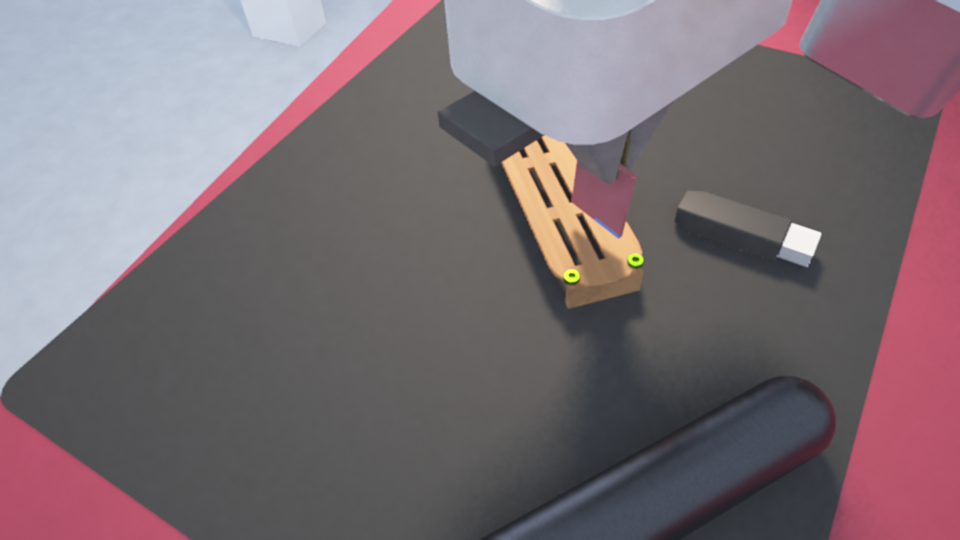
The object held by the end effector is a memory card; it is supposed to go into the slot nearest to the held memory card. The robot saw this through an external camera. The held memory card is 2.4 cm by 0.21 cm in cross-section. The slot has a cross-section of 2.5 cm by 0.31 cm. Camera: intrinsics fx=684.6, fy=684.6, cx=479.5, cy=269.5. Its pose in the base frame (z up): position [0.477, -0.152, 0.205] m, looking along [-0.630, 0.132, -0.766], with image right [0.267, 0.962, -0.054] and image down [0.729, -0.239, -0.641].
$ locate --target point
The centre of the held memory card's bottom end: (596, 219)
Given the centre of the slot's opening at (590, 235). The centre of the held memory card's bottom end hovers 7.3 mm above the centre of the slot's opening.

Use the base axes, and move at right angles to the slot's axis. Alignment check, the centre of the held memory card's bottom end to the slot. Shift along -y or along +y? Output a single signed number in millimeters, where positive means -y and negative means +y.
2
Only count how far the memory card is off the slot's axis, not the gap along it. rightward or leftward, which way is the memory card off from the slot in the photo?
rightward
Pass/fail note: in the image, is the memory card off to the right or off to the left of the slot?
Off to the right
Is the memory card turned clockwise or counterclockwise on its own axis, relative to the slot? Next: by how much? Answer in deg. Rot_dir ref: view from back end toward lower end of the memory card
25° counterclockwise
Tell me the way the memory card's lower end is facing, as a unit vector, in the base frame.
[-0.08, -0.02, -1.00]
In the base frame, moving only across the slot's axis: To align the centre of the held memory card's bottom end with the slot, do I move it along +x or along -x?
+x
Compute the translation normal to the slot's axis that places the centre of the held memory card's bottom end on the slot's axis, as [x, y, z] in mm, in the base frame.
[0.9, -2.0, 0.0]
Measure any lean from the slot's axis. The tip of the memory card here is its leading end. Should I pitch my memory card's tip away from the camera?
No.
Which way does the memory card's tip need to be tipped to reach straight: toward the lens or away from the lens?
Toward the lens, by 3°.
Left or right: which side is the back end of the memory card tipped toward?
Right
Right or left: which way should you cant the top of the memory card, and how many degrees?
Left, 3 degrees
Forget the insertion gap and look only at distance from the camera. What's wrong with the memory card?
Too far from the camera.
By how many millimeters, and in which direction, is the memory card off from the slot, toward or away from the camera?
2 mm away from the camera
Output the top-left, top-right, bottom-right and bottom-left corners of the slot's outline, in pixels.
(575, 214), (582, 212), (607, 258), (599, 260)
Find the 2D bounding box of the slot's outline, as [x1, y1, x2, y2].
[575, 212, 607, 260]
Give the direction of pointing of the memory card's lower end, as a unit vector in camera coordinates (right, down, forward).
[0.02, 0.59, 0.81]
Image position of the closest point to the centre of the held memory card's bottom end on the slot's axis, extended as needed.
(591, 222)
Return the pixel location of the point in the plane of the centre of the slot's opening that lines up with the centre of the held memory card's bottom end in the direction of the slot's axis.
(594, 232)
